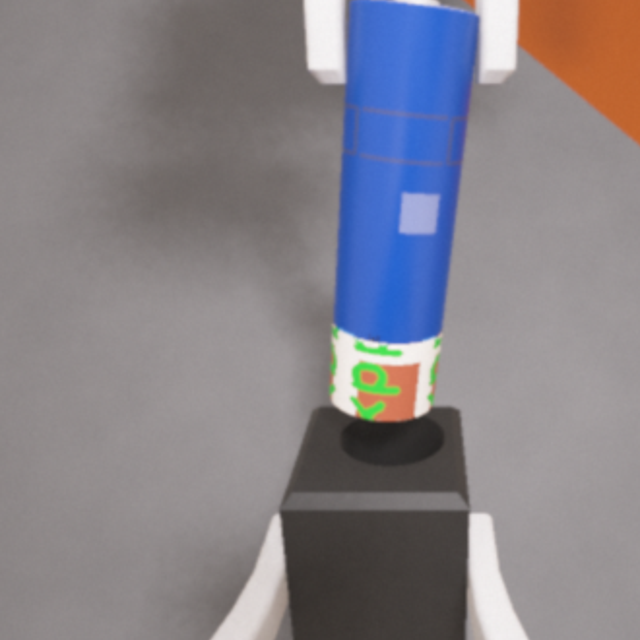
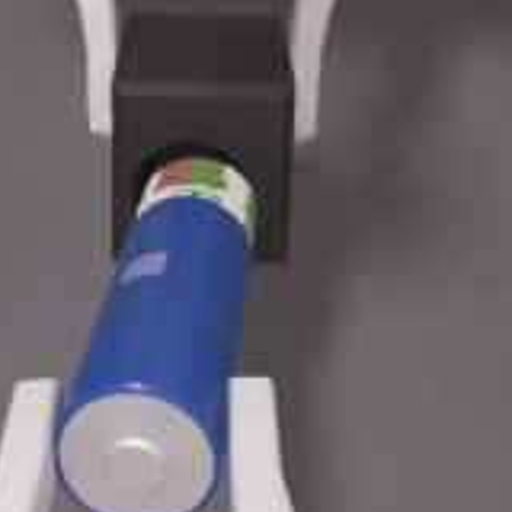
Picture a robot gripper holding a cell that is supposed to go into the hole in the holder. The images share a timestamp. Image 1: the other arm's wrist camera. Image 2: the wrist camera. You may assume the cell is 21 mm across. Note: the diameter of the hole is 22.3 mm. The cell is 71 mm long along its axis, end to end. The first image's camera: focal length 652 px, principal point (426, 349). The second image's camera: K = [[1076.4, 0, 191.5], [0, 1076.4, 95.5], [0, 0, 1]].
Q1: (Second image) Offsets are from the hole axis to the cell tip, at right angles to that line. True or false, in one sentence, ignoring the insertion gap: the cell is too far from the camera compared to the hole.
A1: False, it is not too far from the camera.
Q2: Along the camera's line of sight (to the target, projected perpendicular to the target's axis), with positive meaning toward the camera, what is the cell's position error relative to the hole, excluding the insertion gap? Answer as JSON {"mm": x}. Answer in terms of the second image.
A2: {"mm": 1.7}
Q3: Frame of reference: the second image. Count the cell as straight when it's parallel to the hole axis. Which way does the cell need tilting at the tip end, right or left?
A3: Left
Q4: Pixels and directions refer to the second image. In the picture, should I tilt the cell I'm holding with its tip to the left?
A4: Yes
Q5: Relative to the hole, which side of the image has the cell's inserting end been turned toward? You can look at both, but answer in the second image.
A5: Right
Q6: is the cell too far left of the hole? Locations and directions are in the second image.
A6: no
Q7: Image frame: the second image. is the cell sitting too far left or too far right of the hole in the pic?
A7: too far right
